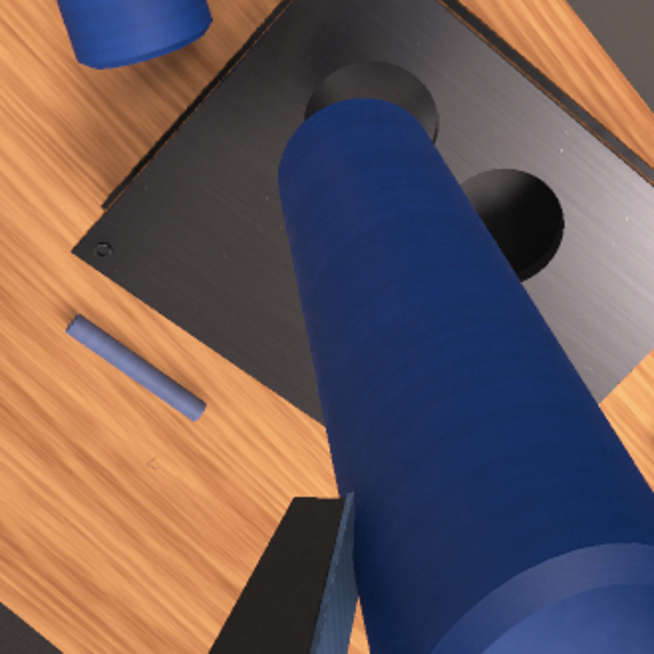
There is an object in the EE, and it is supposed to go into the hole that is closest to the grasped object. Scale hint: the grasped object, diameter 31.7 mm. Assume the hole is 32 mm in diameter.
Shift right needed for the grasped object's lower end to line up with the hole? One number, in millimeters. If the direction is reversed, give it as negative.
3
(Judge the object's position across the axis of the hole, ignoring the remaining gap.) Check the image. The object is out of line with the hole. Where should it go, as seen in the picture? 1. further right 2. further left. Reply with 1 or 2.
1
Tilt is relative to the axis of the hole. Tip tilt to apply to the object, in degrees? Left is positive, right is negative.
-11°
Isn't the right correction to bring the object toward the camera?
No
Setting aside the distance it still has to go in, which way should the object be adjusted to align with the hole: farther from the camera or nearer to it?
Farther
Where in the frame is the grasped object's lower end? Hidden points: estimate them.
[355, 167]
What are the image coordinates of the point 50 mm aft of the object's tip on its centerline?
[414, 313]
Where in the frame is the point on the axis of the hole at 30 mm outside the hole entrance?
[370, 181]
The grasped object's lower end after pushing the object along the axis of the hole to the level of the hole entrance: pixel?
[358, 116]
